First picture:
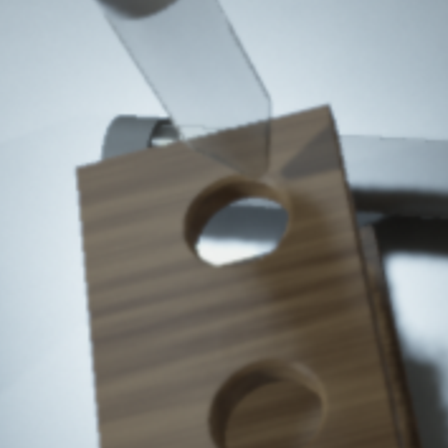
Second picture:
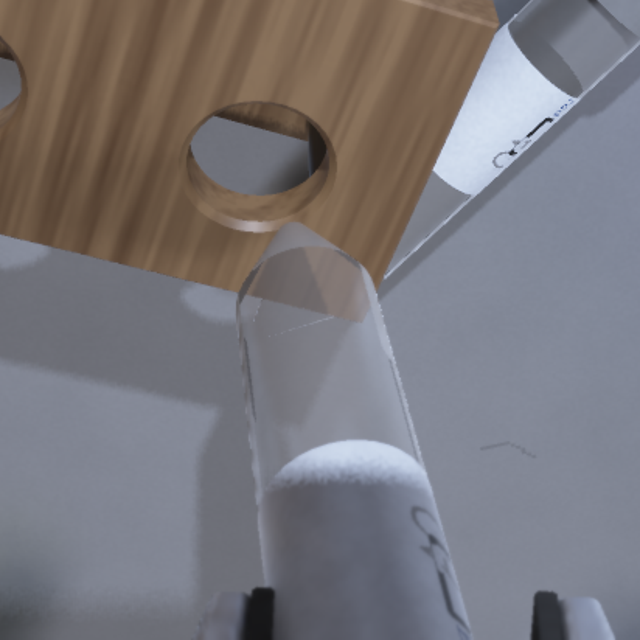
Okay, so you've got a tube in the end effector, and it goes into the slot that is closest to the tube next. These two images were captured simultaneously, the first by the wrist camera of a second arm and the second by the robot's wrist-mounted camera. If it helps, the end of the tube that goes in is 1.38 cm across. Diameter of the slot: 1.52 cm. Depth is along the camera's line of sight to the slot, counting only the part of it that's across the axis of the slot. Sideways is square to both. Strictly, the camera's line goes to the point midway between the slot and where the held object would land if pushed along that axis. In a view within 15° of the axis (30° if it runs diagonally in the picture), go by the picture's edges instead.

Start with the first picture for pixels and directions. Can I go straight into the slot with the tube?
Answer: No. Swing the tube's tail end 5° right and 6° towards the camera, pivoting on its tip. Move the tube 5.9 mm left and 4.3 mm towards the camera. Then push it straight in.
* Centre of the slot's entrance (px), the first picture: [237, 219]
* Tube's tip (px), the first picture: [258, 169]
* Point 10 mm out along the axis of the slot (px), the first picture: [218, 181]
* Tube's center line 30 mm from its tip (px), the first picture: [175, 30]
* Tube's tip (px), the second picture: [292, 235]
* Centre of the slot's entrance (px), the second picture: [258, 168]
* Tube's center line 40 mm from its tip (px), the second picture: [346, 515]
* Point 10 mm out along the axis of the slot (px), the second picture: [255, 225]
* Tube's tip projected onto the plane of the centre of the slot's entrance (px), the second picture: [292, 216]
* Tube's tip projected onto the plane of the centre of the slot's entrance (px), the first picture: [263, 182]
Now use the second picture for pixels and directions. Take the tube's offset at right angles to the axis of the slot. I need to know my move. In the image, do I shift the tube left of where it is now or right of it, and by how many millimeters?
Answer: Left of it, 3.8 mm
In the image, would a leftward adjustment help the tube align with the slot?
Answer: Yes
